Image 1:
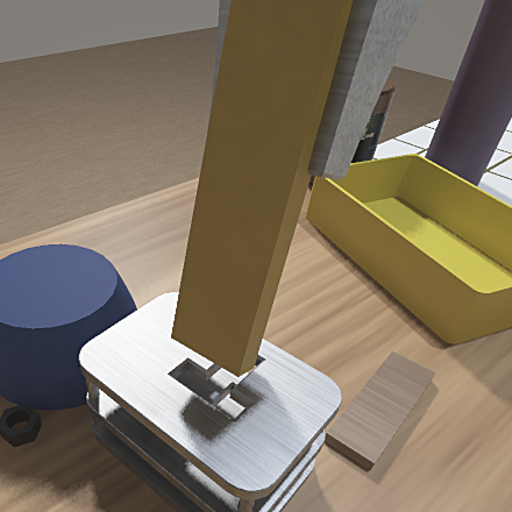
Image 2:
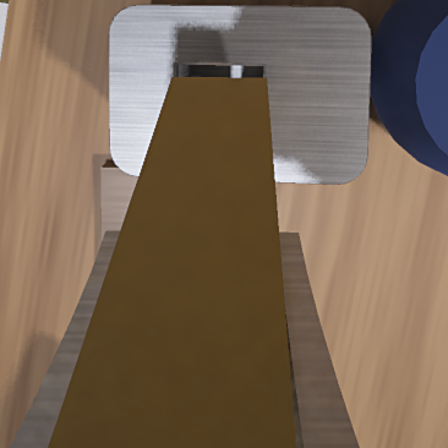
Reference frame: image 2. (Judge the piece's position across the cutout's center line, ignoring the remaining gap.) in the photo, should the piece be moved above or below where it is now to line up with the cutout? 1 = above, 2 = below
1

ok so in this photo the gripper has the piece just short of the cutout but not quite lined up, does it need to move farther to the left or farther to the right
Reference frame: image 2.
farther to the left

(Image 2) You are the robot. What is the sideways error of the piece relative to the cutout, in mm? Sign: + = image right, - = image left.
+2 mm

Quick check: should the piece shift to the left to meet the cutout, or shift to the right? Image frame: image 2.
It should shift to the left.

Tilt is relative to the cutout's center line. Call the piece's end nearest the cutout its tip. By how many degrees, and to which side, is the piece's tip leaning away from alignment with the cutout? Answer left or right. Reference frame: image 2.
3 degrees, left

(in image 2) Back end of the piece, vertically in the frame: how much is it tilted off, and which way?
16°, down

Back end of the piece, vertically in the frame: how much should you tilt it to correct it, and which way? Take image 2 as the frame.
16°, up
